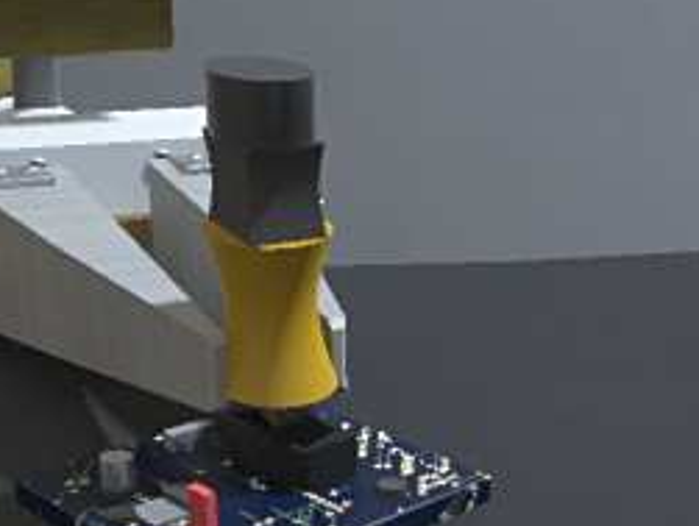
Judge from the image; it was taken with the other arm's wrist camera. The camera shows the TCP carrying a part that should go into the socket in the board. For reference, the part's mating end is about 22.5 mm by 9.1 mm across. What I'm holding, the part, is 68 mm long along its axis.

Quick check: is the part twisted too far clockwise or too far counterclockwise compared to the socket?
clockwise
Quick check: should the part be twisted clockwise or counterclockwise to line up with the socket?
counterclockwise
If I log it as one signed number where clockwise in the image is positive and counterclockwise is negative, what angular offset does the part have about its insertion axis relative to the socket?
16.1°
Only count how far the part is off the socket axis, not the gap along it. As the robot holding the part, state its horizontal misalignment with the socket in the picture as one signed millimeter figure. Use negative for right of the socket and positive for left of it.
+2.0 mm
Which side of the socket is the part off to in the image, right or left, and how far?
Left, 2.0 mm
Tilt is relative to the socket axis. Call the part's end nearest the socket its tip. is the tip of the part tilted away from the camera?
yes
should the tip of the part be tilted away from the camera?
no
